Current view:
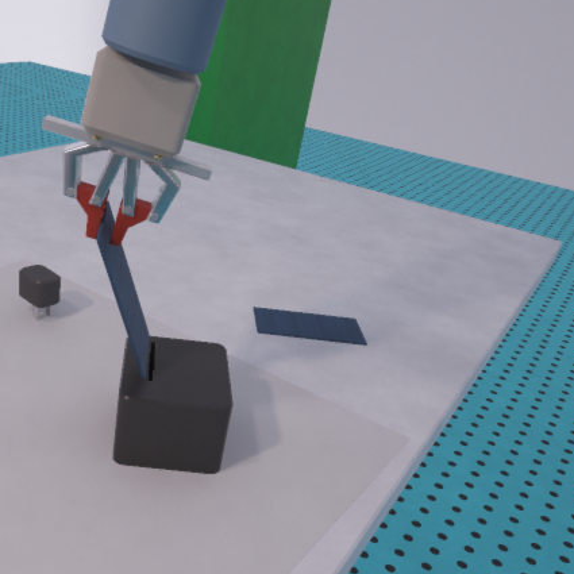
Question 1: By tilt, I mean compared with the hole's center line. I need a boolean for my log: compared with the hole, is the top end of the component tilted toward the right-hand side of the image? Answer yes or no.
no
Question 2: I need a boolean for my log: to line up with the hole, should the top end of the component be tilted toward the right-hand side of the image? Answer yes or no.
yes
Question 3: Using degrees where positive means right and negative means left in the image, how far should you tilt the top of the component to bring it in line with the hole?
20°
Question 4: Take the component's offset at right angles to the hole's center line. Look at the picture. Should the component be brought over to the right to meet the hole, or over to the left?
right
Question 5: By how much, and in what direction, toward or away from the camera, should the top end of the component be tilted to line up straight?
7° away from the camera
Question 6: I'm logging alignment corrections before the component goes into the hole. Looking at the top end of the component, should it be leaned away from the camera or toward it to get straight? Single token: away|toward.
away
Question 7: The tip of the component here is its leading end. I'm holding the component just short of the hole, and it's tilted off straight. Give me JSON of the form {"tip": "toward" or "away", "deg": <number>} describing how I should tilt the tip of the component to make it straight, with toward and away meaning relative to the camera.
{"tip": "toward", "deg": 7}
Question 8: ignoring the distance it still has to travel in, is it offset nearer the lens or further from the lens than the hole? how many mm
nearer the lens, 4 mm
